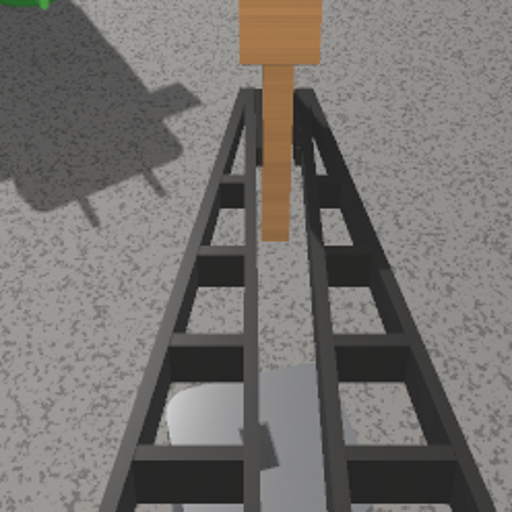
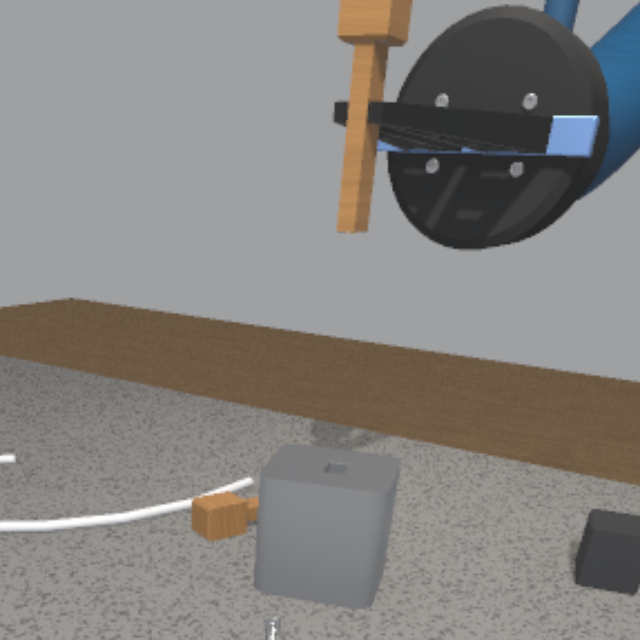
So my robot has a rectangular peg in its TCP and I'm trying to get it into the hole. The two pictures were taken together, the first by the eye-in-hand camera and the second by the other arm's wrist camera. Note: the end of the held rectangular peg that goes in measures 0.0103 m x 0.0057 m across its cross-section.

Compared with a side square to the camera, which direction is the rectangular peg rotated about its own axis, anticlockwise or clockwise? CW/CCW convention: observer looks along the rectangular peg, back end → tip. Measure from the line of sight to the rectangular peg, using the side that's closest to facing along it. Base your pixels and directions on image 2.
clockwise
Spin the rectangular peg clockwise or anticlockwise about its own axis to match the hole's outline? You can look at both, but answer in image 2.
anticlockwise
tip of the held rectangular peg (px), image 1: [274, 224]
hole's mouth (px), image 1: [259, 446]
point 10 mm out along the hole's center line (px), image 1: [259, 420]
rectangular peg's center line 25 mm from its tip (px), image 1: [276, 130]
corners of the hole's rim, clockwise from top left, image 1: [240, 428], [266, 422], [279, 464], [251, 471]
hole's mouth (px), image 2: [336, 467]
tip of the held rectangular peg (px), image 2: [352, 231]
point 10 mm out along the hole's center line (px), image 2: [339, 439]
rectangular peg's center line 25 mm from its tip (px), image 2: [362, 131]
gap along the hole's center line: 73.2 mm
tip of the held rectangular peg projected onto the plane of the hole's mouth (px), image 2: [327, 467]
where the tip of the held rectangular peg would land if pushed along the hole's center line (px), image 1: [270, 440]
